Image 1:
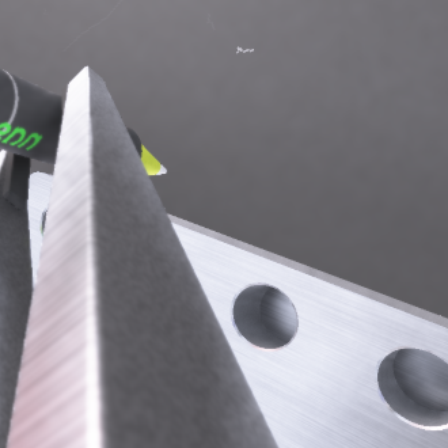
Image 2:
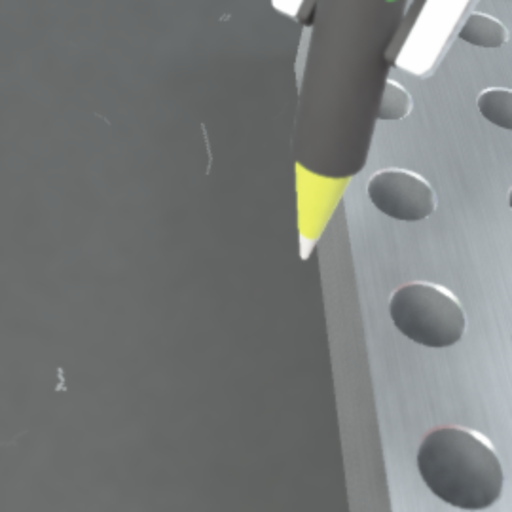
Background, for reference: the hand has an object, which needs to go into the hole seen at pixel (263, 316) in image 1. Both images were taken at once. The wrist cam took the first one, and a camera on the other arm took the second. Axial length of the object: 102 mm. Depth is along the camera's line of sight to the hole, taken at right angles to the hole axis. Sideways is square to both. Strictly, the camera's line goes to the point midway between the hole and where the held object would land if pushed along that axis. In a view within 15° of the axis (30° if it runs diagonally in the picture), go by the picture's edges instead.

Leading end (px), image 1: [164, 171]
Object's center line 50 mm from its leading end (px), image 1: [65, 134]
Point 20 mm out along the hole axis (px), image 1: [234, 319]
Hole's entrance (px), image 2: [401, 193]
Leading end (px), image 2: [304, 256]
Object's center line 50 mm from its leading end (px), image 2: [349, 55]
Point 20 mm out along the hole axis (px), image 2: [423, 129]
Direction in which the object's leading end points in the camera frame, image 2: [-0.08, 0.80, 0.59]
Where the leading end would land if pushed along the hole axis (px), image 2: [294, 294]
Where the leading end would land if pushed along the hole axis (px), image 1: [182, 176]

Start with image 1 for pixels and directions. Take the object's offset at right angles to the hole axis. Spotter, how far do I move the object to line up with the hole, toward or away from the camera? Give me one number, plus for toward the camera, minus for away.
+23.5 mm

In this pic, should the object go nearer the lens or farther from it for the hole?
Nearer

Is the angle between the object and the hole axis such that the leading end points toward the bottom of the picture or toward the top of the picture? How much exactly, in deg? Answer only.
Down, 1°

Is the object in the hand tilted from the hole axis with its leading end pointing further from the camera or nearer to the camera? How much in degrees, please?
Further, 1°

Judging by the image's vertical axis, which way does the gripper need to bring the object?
Down

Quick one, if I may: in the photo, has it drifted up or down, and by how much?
Up, 33.3 mm

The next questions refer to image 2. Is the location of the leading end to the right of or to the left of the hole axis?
Left

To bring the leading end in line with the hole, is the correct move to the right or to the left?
Right
